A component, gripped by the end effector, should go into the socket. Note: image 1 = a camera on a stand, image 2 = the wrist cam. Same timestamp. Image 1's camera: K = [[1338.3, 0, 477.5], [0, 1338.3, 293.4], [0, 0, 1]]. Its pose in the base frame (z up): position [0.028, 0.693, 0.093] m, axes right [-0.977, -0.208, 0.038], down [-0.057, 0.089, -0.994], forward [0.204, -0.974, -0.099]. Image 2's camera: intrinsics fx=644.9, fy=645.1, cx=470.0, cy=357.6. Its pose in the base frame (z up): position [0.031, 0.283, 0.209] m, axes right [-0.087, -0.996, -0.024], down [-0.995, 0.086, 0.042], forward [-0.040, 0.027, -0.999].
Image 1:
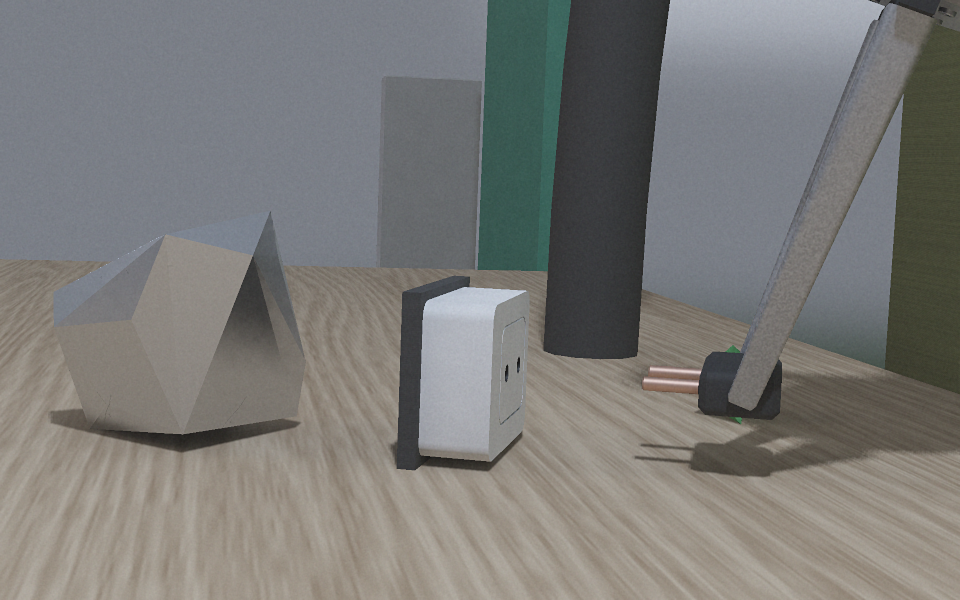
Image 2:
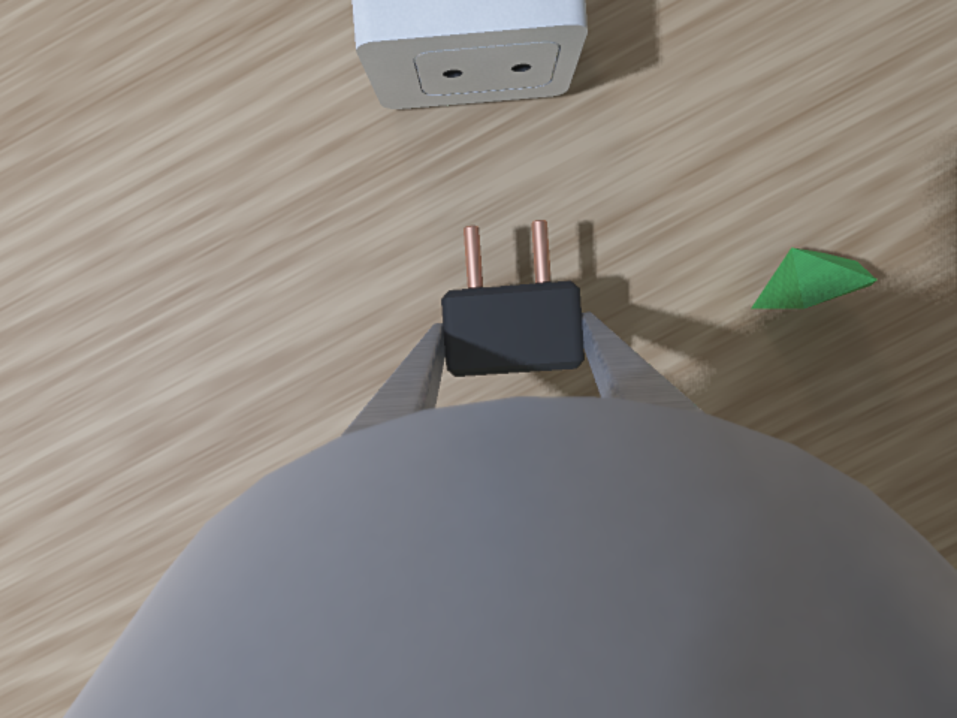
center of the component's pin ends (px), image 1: (645, 377)
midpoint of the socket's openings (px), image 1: (512, 369)
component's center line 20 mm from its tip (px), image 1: (710, 382)
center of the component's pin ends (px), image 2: (505, 223)
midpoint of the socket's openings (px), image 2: (486, 70)
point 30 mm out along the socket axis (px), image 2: (494, 180)
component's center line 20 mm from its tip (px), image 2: (510, 295)
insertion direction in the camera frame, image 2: [-0.07, -1.00, -0.04]
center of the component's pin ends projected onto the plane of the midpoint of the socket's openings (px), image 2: (494, 70)
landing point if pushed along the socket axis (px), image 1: (514, 367)
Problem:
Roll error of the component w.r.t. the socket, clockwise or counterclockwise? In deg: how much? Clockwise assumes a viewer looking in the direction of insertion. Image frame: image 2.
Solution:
2° counterclockwise
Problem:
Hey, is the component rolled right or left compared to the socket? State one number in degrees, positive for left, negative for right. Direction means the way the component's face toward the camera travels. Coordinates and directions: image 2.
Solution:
2
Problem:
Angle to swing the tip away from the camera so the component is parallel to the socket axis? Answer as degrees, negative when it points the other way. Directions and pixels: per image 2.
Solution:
0
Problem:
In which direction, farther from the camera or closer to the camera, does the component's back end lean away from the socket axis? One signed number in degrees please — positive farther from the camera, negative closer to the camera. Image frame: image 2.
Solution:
0
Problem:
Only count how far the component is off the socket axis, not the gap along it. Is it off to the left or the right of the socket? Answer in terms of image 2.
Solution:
right
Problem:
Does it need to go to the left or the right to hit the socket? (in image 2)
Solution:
left
